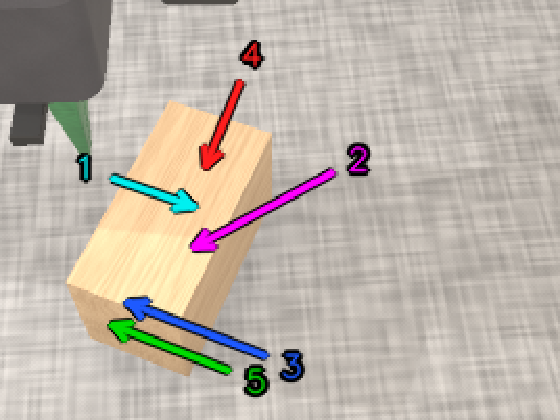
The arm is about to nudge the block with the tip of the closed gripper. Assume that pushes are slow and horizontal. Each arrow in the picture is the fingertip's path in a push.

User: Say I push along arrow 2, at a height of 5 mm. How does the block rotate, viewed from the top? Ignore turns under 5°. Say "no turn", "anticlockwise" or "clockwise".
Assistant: anticlockwise
